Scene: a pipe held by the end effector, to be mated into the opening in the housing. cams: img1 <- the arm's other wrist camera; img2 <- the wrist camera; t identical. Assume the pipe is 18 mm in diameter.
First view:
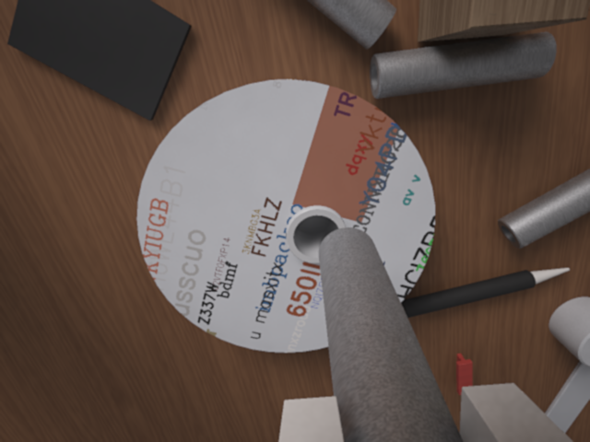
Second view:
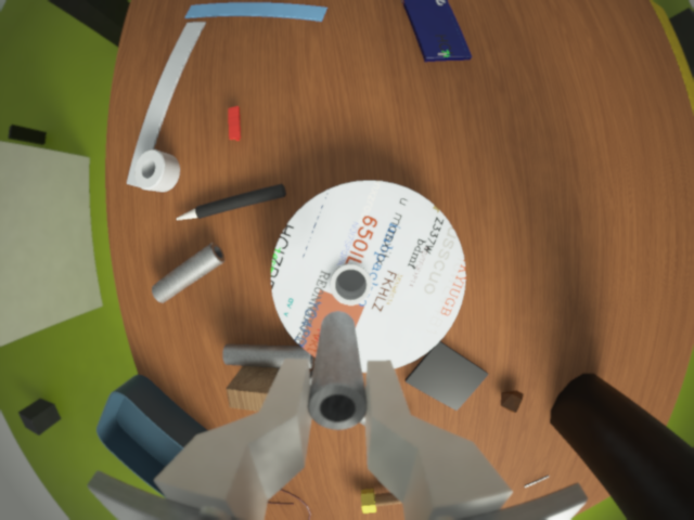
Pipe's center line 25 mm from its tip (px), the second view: x=337, y=346
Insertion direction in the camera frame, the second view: [0.02, -0.12, 0.99]

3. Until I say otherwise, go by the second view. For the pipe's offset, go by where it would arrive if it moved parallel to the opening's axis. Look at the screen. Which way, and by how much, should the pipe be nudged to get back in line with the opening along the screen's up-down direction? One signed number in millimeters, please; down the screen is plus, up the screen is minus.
-14 mm

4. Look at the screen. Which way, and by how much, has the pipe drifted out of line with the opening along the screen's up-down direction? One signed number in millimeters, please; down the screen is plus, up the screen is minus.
+14 mm
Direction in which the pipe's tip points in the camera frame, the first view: [0.01, -0.39, 0.92]

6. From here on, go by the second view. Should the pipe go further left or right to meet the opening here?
right
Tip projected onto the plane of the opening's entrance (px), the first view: x=329, y=206
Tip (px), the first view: x=346, y=253
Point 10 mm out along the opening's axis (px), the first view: x=319, y=247
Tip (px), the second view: x=338, y=327

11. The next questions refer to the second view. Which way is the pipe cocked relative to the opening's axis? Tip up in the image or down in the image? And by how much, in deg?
0°
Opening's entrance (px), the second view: x=350, y=284
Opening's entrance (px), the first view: x=316, y=237
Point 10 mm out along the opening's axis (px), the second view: x=350, y=288
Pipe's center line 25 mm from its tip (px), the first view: x=359, y=301

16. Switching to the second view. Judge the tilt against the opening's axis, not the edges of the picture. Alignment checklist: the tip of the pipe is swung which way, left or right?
left

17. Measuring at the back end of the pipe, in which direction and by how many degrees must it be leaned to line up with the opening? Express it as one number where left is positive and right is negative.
+3°
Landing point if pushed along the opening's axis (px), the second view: x=341, y=305

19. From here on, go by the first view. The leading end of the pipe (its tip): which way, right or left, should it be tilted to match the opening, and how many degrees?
Left, 2°

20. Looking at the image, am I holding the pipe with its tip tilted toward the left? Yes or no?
No

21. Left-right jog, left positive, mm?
9 mm

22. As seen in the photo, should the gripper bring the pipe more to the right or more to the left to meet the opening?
It should bring it more to the left.
